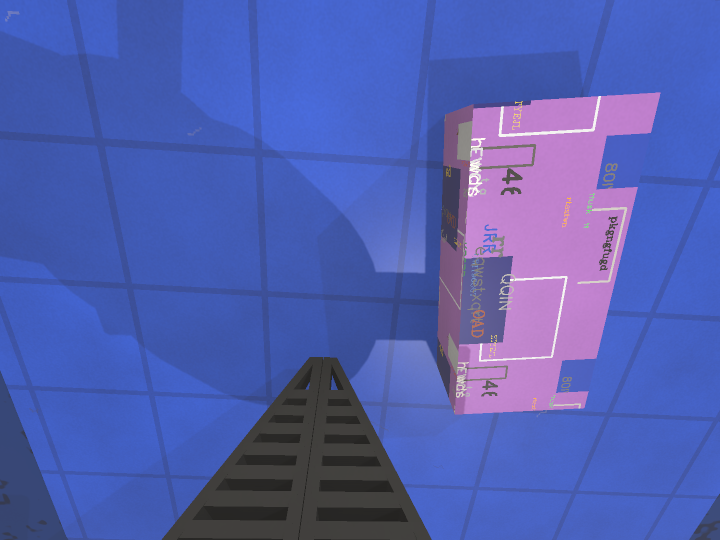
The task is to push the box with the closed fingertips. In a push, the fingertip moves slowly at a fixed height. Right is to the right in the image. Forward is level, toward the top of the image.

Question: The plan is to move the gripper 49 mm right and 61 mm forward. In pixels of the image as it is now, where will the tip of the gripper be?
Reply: (492, 177)

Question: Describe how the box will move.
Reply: It slides, and turns clockwise by about 15° (seen from above).

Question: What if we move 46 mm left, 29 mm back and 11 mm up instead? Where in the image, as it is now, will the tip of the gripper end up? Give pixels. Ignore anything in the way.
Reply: (190, 451)
